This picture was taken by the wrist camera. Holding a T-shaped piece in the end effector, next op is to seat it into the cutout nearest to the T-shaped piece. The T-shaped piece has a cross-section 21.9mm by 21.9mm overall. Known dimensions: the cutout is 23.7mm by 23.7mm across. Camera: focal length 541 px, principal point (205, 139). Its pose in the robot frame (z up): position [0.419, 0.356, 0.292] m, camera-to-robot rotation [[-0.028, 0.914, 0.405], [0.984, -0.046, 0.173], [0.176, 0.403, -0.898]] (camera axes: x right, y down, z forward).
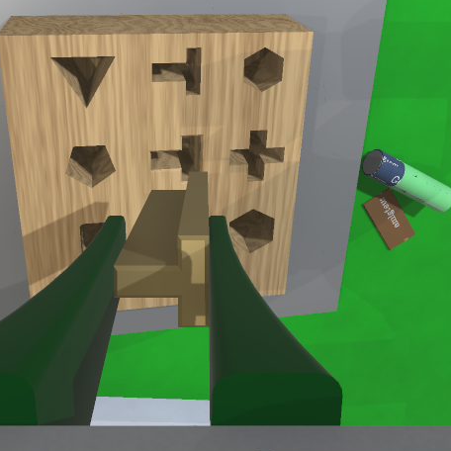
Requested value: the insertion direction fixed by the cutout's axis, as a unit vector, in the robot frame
[0.00, 0.00, -1.00]
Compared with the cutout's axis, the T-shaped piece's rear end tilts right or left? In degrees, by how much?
Left, 6°
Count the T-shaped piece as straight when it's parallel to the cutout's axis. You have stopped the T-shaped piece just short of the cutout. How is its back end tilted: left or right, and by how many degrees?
Left, 6°
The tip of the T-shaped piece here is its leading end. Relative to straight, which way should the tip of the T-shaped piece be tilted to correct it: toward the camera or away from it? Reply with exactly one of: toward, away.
toward
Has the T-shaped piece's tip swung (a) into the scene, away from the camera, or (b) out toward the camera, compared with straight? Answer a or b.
a
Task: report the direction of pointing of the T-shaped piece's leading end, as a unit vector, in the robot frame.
[0.31, 0.18, -0.94]
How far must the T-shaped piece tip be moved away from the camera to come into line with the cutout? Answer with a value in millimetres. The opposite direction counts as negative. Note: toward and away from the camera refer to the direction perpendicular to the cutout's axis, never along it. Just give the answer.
6.4
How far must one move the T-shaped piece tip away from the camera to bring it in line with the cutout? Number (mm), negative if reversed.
6.4
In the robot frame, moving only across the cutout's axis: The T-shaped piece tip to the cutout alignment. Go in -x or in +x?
+x
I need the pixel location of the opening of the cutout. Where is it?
(175, 160)
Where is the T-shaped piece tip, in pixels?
(179, 198)
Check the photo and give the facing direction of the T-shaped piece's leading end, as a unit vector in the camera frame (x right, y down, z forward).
[0.00, -0.11, 0.99]
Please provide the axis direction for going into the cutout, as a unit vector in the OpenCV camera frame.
[-0.18, -0.40, 0.90]
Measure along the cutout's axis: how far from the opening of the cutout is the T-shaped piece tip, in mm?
44.9 mm
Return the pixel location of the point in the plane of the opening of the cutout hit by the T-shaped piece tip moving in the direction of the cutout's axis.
(167, 150)
